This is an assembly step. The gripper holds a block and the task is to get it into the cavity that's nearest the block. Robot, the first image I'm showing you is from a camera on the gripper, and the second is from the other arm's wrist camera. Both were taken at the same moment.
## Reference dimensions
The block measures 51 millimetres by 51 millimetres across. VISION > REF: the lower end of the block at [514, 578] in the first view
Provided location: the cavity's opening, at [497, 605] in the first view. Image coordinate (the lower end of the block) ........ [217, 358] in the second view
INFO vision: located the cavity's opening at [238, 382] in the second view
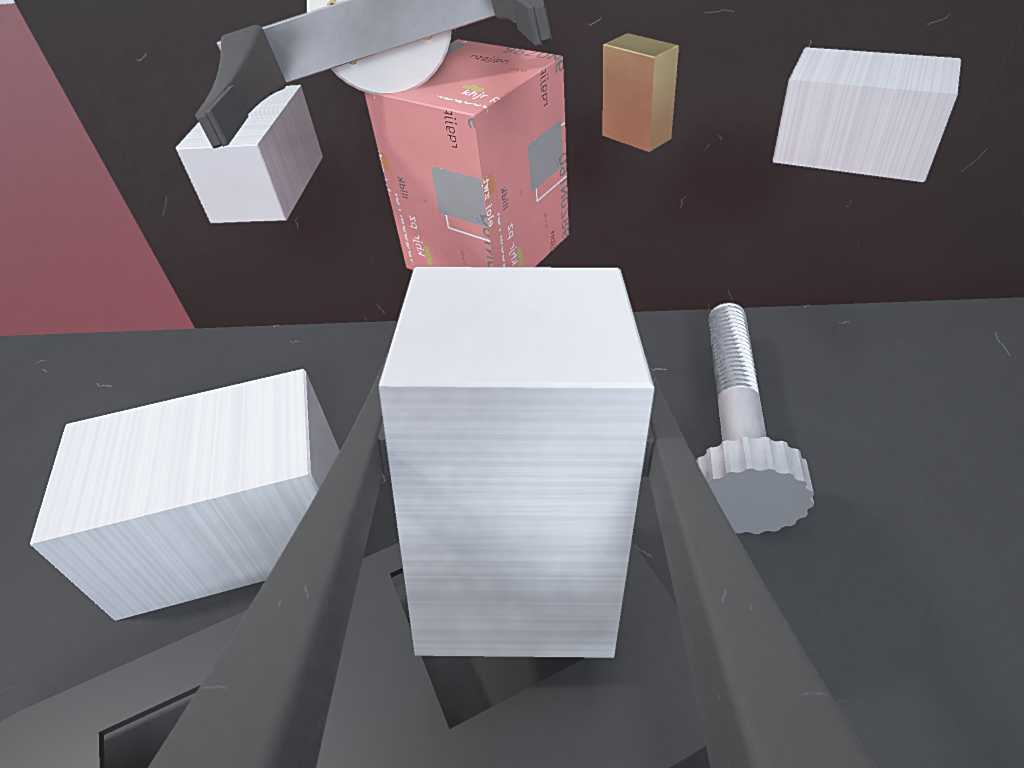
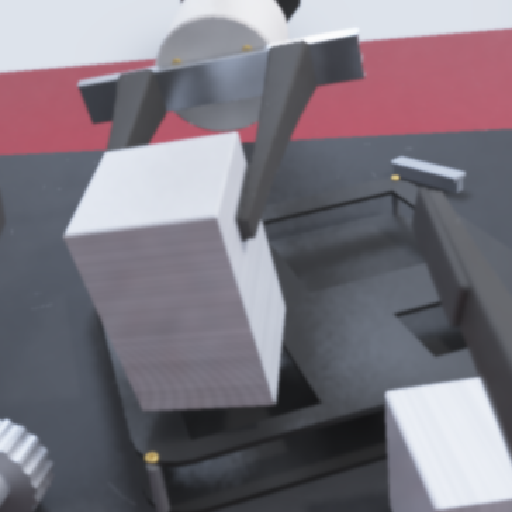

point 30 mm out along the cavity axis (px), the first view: [485, 553]
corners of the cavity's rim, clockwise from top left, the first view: [389, 573], [535, 507], [617, 641], [449, 729]
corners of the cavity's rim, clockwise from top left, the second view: [163, 363], [277, 333], [322, 403], [191, 440]
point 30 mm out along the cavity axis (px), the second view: [228, 319]
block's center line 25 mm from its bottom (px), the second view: [201, 312]
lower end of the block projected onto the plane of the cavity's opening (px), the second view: [221, 384]
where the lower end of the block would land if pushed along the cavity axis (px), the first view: [518, 599]
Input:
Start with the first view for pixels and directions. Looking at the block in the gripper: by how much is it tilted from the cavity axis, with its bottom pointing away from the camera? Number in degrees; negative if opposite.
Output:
-9.5
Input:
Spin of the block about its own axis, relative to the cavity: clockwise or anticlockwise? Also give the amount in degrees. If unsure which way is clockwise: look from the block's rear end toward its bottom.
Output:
25.5° clockwise
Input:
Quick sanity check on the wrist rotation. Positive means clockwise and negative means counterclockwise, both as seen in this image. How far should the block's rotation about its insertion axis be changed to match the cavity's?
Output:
-25.5°
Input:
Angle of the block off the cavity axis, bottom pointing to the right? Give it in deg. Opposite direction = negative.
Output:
-7.0
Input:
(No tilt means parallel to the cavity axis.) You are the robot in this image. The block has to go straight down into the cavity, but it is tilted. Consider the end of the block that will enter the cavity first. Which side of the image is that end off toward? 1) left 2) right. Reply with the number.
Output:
1
